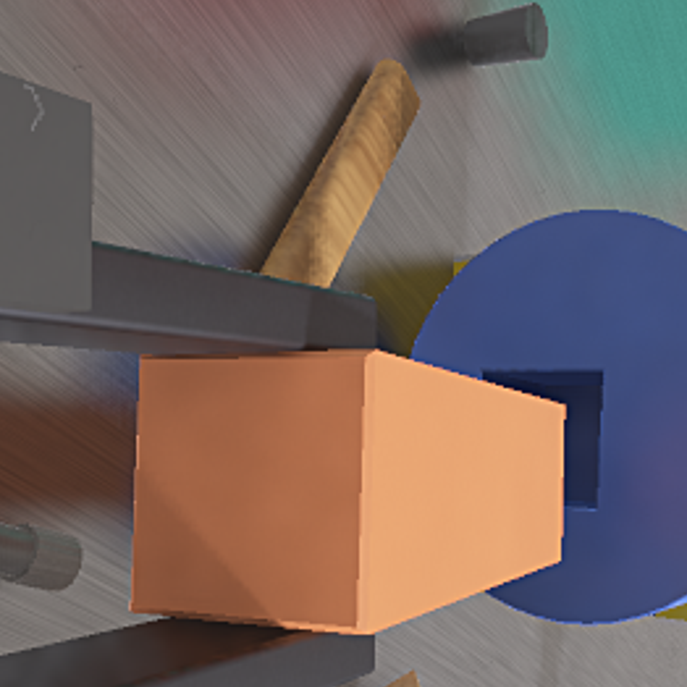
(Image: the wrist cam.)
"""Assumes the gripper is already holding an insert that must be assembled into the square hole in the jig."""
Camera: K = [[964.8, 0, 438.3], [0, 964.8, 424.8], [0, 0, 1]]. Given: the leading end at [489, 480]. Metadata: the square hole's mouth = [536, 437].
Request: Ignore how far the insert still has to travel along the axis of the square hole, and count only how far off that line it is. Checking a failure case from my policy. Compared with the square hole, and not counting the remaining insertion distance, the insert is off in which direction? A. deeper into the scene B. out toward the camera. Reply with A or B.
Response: B
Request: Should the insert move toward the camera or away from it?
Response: away
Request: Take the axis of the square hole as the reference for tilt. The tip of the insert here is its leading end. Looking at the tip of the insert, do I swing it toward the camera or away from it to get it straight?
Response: Toward
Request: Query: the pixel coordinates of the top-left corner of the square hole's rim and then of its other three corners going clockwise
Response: [481, 370], [602, 370], [595, 508], [474, 499]
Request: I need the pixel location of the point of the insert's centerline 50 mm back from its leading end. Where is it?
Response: [409, 482]
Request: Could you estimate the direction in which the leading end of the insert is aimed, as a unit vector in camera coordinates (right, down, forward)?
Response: [0.34, 0.05, 0.94]
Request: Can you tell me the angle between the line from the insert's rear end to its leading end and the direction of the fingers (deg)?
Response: 11°
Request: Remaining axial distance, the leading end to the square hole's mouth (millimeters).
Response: 33 mm
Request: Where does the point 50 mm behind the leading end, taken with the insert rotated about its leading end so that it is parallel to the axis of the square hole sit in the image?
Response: [364, 477]
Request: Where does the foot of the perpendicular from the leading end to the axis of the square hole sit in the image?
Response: [475, 430]
